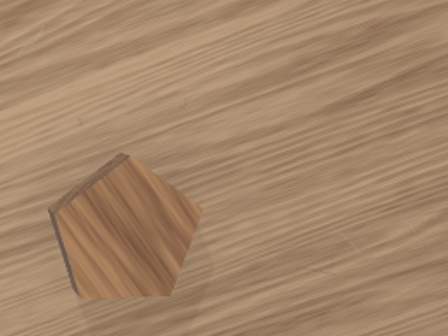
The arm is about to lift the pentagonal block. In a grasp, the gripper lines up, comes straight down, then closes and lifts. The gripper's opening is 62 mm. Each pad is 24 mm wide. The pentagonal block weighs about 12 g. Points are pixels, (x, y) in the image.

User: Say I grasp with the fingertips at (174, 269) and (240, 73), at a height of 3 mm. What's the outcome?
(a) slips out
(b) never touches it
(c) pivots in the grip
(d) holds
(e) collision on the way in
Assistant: e
